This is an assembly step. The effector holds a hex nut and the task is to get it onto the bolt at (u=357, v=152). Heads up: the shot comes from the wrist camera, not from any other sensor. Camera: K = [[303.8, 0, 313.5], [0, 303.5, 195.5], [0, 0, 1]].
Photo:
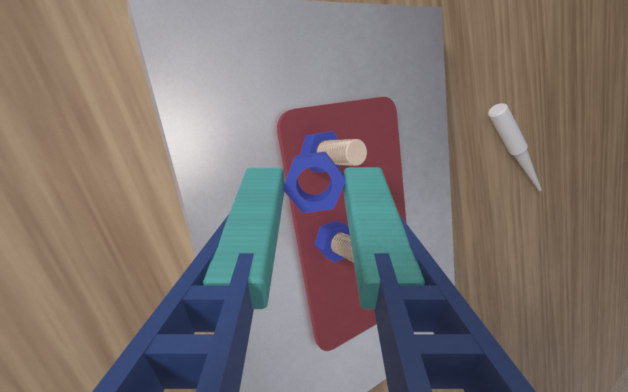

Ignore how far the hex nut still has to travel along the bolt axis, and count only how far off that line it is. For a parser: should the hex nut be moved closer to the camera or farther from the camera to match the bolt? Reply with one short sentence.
It should be moved farther from the camera.

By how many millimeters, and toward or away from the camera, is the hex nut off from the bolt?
17.5 mm toward the camera.

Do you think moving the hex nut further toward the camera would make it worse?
Yes

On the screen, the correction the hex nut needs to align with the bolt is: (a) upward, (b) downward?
(a) upward

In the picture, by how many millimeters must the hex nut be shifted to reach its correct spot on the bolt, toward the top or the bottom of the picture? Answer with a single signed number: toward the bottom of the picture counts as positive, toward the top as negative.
-8.0 mm

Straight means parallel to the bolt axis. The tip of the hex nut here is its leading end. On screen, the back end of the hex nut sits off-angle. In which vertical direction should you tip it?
Up

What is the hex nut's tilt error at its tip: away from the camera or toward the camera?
The tip is off by 29° away from the camera.

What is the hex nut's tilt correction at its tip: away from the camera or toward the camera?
The tip needs 29° toward the camera.

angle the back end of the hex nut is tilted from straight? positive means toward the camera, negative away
+29°
